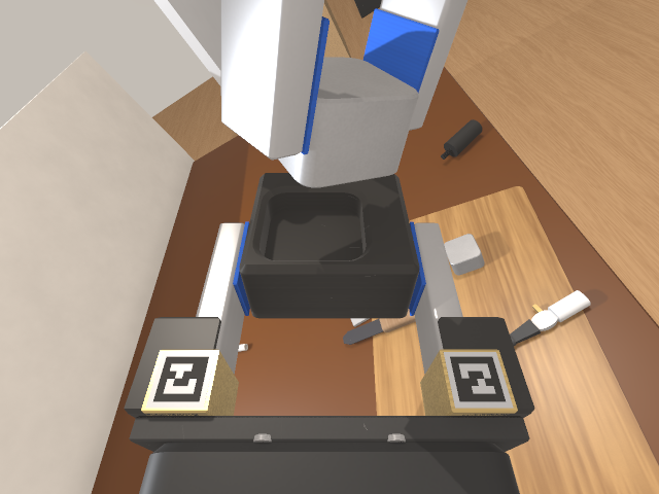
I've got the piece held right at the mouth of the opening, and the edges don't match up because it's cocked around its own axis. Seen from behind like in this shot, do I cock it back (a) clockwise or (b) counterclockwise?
a

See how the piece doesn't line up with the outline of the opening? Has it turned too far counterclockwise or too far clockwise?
counterclockwise

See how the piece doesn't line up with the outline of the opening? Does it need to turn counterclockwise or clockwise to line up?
clockwise

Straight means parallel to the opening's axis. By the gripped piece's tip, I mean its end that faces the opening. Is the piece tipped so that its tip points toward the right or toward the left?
Its tip points toward the left.

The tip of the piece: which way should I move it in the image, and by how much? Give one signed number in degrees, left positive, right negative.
-8°

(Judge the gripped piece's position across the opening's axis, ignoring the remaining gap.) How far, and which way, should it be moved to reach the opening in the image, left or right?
5.9 mm left

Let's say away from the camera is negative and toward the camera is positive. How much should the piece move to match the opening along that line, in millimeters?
-2.6 mm

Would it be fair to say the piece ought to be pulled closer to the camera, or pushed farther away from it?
pushed

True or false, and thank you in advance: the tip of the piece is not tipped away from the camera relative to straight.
True

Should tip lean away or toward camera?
away

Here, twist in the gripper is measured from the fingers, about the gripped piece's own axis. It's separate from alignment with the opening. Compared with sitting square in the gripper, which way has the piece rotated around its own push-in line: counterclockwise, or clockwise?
It has rotated clockwise, by 14 degrees.
